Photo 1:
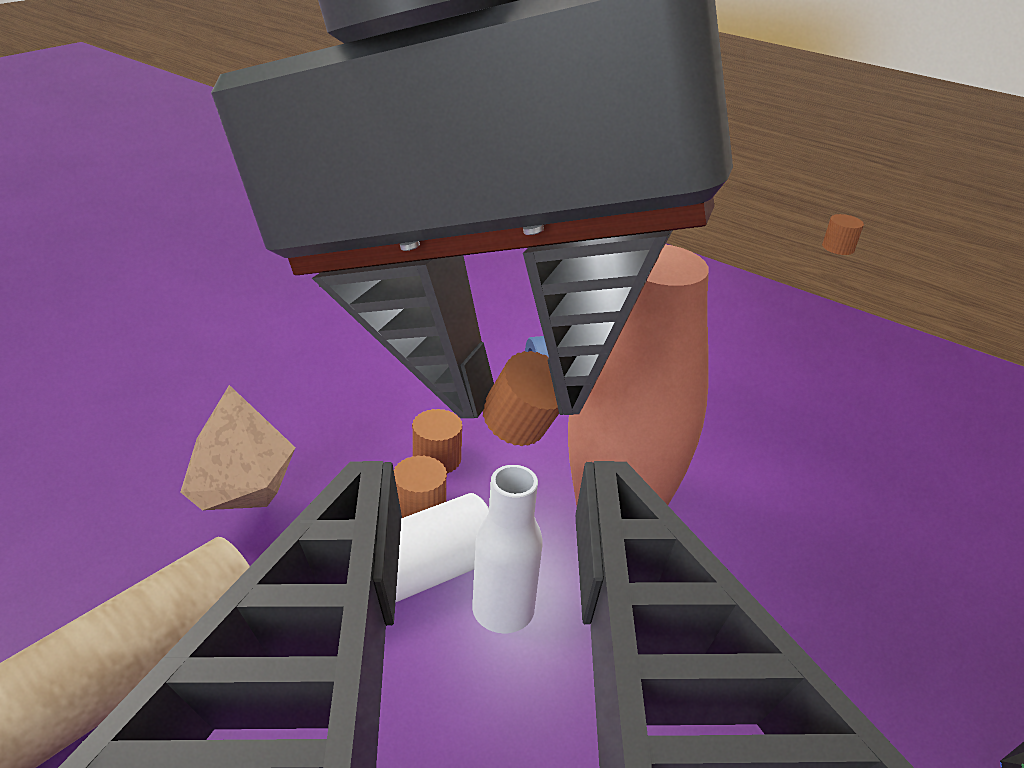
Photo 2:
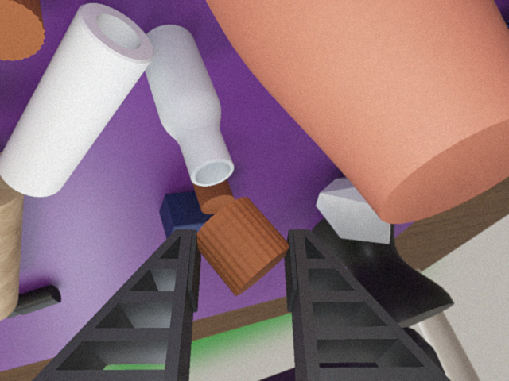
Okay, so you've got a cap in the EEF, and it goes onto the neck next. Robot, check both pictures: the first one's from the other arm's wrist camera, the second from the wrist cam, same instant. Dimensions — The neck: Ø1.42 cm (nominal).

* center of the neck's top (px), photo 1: (514, 480)
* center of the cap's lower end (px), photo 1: (514, 417)
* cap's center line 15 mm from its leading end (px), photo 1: (533, 387)
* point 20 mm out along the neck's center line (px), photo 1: (518, 429)
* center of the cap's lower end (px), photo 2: (221, 221)
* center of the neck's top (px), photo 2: (212, 173)
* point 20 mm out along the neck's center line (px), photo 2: (232, 227)
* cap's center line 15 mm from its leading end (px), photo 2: (255, 261)
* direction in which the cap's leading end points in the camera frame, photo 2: [-0.65, -0.72, 0.25]
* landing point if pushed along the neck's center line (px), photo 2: (202, 166)
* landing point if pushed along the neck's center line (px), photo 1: (510, 466)
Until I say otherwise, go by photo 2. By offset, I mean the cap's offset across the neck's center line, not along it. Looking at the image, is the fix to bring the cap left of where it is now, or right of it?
The fix is to bring it right.
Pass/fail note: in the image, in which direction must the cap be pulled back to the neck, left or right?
Right
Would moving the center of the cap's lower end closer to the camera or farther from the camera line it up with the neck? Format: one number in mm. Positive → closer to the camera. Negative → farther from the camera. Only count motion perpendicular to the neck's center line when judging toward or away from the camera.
-6
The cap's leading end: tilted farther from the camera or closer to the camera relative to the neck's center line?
closer
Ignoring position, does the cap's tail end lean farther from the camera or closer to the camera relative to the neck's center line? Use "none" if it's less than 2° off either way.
farther
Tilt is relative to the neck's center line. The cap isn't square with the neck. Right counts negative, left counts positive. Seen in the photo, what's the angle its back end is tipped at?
-20°
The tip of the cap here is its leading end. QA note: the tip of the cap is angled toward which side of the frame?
Left
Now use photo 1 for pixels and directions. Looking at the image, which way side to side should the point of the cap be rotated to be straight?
Right
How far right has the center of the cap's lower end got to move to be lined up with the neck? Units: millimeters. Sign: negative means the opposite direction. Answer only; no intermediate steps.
2
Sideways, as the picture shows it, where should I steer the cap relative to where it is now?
Further right
